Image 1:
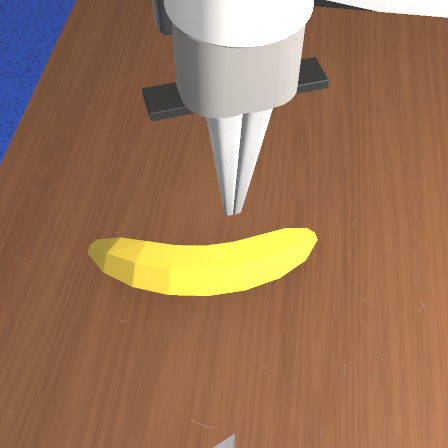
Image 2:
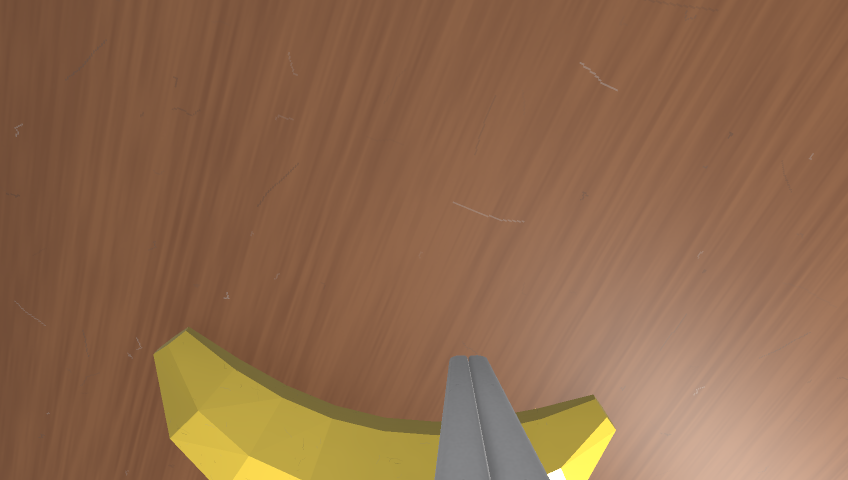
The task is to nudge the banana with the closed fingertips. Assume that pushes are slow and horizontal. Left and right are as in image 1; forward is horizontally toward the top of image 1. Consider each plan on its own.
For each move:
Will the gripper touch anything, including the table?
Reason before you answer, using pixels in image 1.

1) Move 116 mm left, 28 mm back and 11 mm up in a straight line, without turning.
Path of the gripper's tip: (232, 212) to (44, 236)
Height above the table: 14 mm to 25 mm
Nothing is in the way.
Answer: No

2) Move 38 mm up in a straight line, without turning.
Path of the gripper's tip: (232, 212) to (233, 174)
Height above the table: 14 mm to 51 mm
Nothing is in the way.
Answer: No

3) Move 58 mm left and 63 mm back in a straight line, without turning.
Path of the gripper's tip: (232, 212) to (135, 294)
Height above the table: 14 mm to 14 mm
After 35 mm, a finger hits the banana at (188, 247).
Answer: Yes
